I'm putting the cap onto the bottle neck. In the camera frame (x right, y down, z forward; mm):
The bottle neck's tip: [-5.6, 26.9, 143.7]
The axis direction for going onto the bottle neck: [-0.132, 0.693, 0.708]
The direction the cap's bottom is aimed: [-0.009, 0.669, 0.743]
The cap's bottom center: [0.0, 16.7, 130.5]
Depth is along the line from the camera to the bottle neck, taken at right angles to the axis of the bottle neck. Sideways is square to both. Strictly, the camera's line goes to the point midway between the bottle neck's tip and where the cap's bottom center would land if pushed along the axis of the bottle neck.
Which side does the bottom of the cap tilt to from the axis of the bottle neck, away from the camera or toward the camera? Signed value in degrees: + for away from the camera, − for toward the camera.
3
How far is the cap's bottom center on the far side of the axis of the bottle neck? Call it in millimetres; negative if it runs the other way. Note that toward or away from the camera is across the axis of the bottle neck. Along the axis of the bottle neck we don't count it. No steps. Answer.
-1
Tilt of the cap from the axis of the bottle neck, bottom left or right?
right
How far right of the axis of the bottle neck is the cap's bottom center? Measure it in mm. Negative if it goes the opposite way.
4
